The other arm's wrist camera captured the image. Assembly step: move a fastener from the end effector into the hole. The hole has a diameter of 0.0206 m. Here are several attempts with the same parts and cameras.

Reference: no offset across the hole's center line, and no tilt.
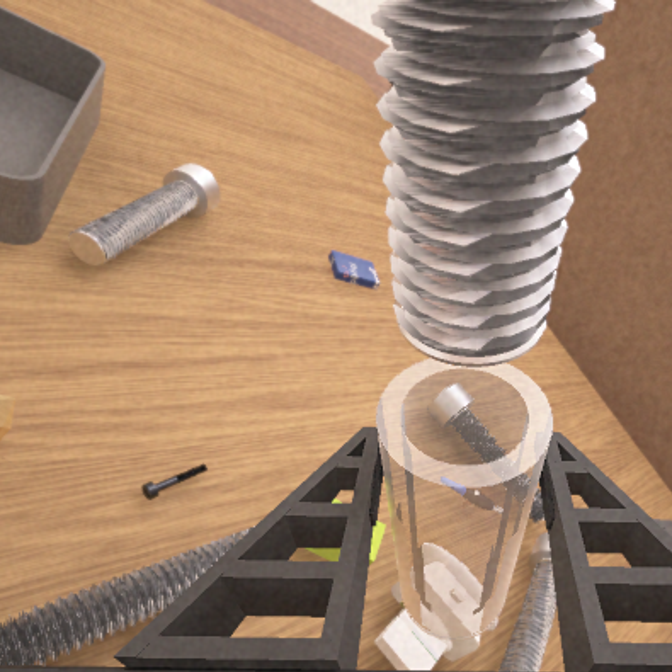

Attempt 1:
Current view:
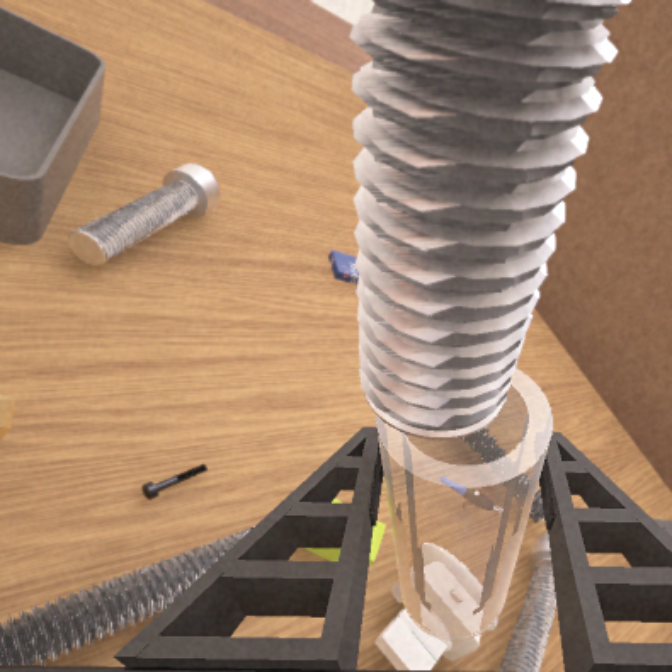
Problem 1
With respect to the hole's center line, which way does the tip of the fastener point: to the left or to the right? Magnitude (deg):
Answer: left, 6°

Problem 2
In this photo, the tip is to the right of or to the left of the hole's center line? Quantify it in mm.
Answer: left, 5 mm

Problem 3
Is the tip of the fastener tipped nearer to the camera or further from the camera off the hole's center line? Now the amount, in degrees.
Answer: further, 1°

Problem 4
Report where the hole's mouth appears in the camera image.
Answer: [464, 412]

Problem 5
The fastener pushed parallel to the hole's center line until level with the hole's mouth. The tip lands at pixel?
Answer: [434, 438]

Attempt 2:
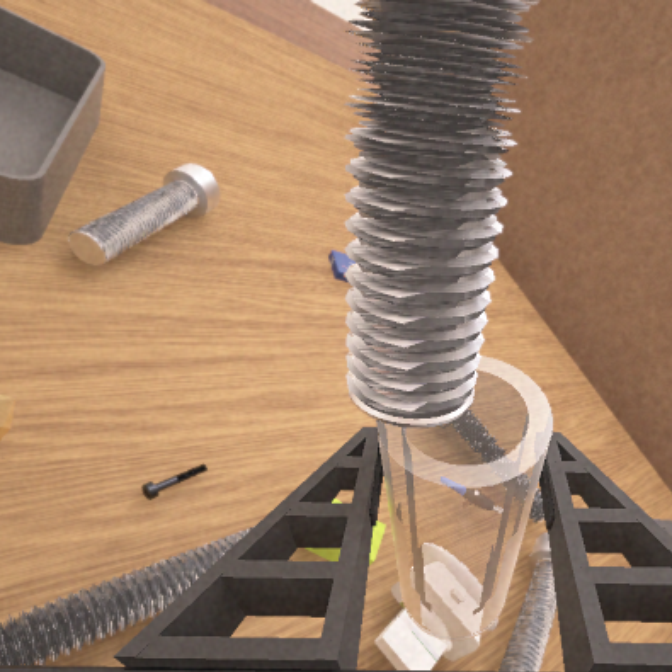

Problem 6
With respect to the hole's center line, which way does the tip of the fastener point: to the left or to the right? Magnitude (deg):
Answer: left, 6°

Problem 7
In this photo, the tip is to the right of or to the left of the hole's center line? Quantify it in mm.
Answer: left, 8 mm

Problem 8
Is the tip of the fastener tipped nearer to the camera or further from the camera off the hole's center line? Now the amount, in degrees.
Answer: nearer, 14°

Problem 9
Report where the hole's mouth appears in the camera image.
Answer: [464, 412]

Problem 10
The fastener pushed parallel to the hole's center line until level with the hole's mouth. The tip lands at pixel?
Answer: [411, 406]

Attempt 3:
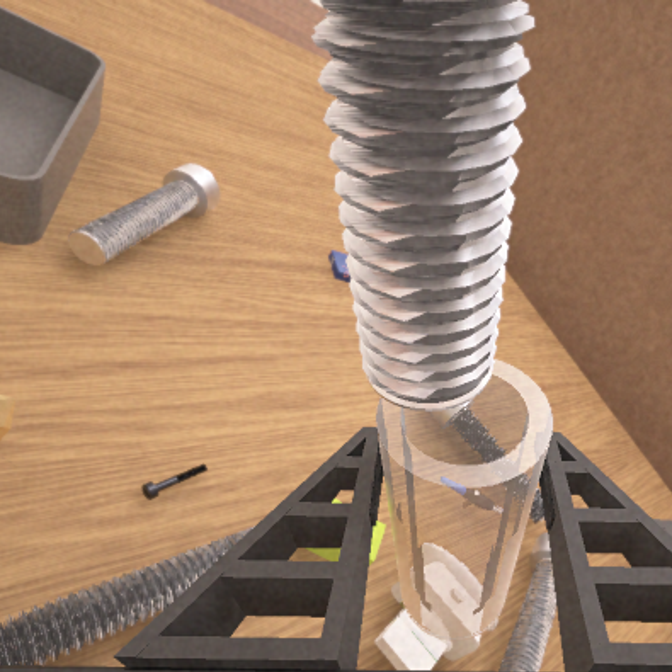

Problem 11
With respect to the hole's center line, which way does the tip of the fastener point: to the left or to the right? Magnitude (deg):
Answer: 0°

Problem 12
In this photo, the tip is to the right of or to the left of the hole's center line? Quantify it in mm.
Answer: left, 6 mm

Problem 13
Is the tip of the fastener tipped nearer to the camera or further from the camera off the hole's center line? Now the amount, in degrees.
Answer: 0°

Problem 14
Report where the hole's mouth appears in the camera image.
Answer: [464, 412]

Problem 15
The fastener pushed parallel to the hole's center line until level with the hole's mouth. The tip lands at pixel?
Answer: [429, 398]

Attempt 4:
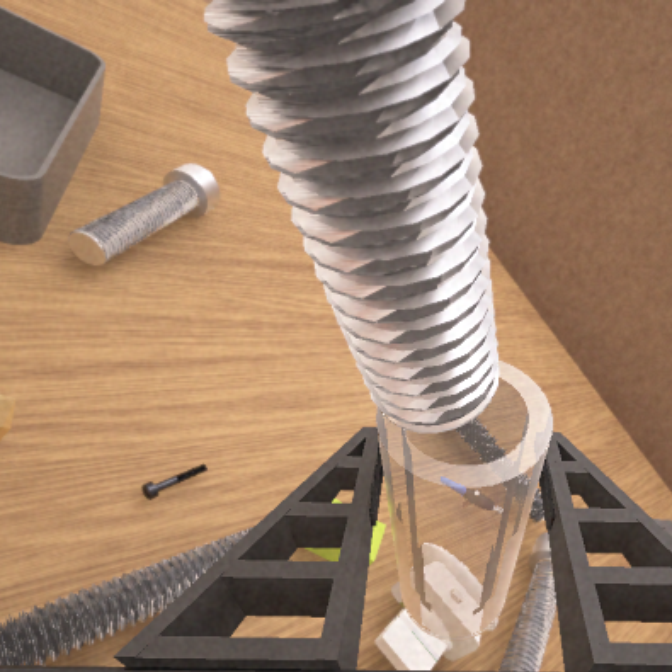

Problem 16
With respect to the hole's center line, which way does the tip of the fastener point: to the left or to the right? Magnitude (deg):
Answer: right, 9°

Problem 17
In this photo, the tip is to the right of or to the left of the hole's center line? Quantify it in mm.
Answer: left, 5 mm

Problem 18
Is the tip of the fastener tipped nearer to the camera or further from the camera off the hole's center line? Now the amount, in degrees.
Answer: further, 6°

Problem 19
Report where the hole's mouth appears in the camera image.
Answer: [464, 412]

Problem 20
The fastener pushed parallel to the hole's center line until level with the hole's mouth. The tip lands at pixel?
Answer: [436, 405]

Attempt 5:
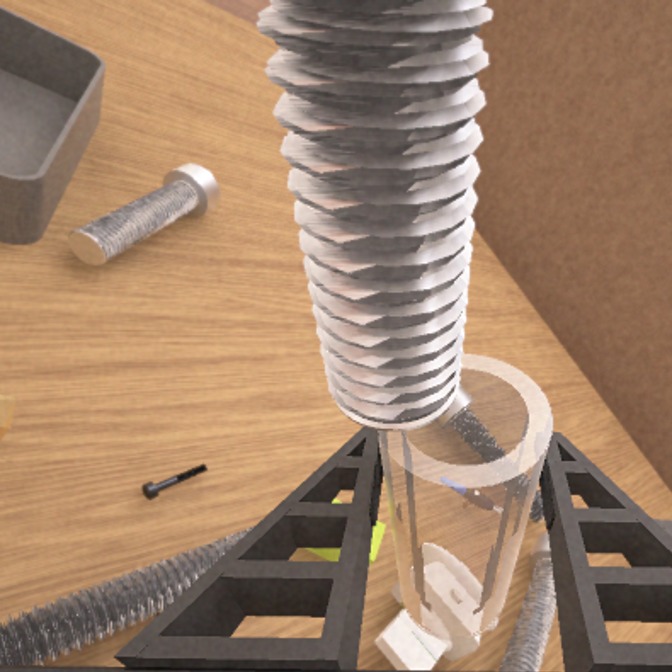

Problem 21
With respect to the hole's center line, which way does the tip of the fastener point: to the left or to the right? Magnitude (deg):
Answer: left, 2°

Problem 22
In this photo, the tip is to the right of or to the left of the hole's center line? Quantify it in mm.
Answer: left, 11 mm

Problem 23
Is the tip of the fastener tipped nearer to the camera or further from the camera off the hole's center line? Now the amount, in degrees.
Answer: 0°

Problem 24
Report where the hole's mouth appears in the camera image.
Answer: [464, 412]

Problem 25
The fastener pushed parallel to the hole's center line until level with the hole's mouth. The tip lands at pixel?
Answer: [397, 406]

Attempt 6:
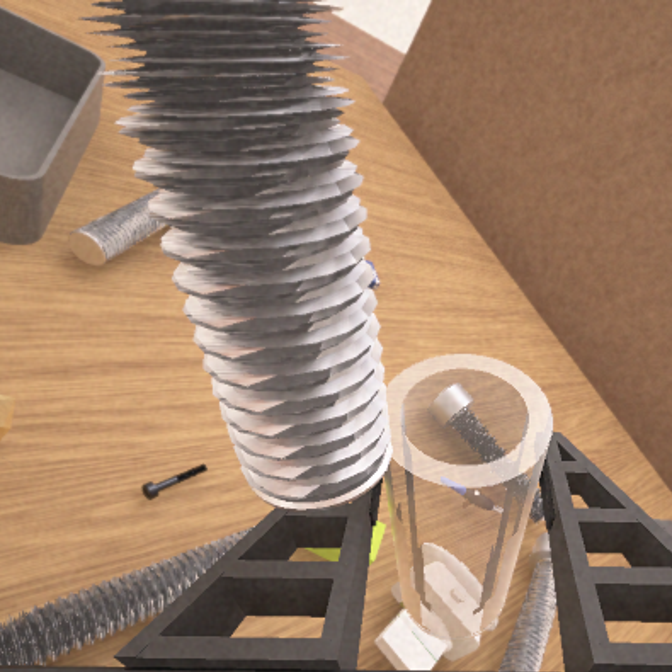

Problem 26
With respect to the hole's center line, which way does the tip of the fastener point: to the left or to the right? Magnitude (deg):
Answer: 0°

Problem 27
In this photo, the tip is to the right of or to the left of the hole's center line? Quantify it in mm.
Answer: left, 22 mm

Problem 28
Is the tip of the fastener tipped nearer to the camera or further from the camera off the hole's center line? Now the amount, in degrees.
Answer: nearer, 11°

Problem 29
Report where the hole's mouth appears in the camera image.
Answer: [464, 412]

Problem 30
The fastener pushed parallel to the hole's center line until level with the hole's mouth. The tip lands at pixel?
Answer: [325, 471]

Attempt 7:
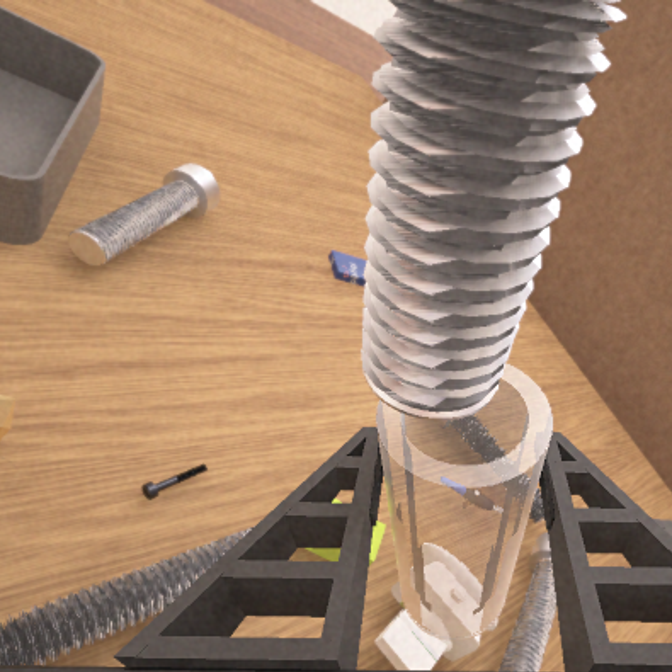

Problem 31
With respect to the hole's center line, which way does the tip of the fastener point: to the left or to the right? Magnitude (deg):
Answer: left, 8°

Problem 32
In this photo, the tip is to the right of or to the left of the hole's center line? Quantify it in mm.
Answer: left, 5 mm

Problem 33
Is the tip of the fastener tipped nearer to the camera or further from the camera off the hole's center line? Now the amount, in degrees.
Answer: nearer, 1°

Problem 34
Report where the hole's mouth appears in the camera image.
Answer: [464, 412]

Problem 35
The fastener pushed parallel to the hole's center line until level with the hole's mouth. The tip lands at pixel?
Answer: [431, 418]
